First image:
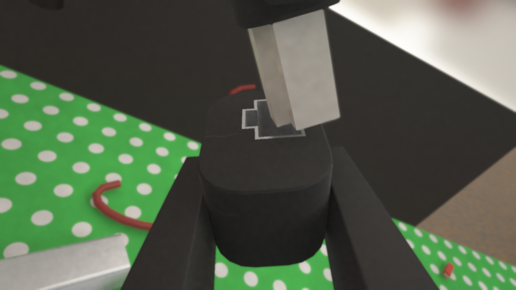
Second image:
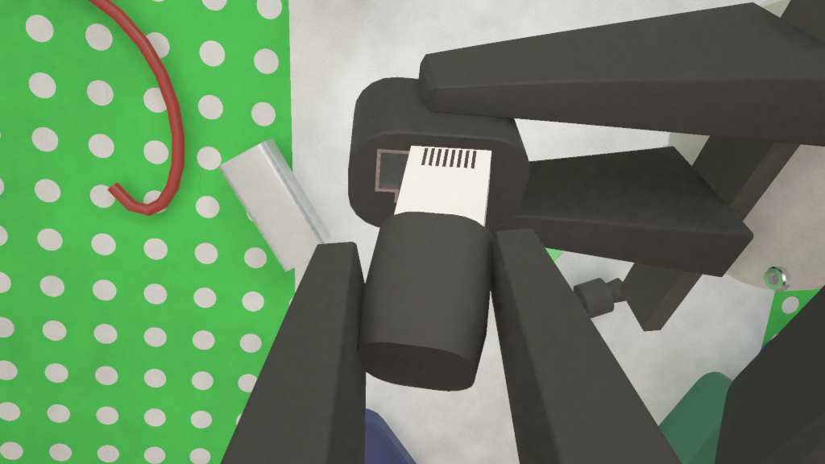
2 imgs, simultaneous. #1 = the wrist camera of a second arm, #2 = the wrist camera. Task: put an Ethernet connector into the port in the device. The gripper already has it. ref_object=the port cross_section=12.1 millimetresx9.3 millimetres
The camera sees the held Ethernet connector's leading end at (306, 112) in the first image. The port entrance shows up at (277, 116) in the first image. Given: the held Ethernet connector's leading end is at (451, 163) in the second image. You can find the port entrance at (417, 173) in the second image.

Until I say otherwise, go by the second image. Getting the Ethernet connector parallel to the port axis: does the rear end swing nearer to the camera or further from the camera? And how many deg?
Nearer, 9°
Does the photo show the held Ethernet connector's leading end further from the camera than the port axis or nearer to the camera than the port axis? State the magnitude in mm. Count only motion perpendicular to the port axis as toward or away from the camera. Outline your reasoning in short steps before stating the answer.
The second image: tip at (451, 163), port at (417, 173)
The first image: tip at (306, 112), port at (277, 116)
Let g be the gap along the axis, d the offset away from the second image's camera, and s the offset to the right in the second image
s ≈ 5.3 mm
In the second image it looks -1.1 mm out along the axis: 0.6 g + 0.8 d - 0.05 s = -1.1
In the first image it looks 0.4 mm out along the axis: 0.85 g - 0.14 d - 0.51 s = 0.4
Solving: g = 3.1 mm, d = -3.4 mm
Answer: Nearer, 3.4 mm
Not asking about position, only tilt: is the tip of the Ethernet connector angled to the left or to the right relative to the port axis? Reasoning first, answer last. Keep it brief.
Tip at (451, 163)
30 mm back along its center line: (419, 351)
If it were straight, that would be at (477, 331)
The difference has a component of 60.7 px to the left
At about 9.16 px/mm, that's 60.7 / 9.16 = 6.6 mm
Its rear end leans asin(6.6 / 30) = 13° that way, so its tip points to the right
Answer: Right
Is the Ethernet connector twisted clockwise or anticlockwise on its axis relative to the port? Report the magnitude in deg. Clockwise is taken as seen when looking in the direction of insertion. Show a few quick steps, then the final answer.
Across its tip, its midline runs from (413, 160) to (490, 165)
Matched to the port, that would run from (413, 156) to (489, 170)
So it's rolled about 9° anticlockwise
Answer: Anticlockwise, 9°
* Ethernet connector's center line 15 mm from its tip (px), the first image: (286, 14)
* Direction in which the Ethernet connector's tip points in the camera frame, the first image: [0.25, 0.87, 0.43]
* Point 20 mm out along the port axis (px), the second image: (424, 266)
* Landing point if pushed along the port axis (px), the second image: (449, 151)
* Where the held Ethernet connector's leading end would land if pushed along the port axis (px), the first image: (306, 128)
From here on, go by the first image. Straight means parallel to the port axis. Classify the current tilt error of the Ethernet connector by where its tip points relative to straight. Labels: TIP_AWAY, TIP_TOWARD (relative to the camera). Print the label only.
TIP_TOWARD
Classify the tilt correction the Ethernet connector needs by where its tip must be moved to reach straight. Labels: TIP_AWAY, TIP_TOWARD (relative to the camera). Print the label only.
TIP_AWAY
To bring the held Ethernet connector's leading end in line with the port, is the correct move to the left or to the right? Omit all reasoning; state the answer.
Left
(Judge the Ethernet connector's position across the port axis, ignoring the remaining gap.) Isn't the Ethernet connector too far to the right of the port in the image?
Yes
